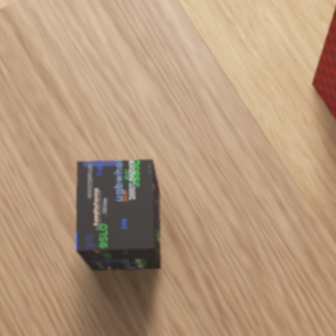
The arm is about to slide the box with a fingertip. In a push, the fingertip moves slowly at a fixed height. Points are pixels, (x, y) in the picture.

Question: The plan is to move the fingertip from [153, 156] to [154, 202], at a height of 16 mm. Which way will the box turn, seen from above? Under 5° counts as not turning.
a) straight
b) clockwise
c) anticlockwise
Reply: b
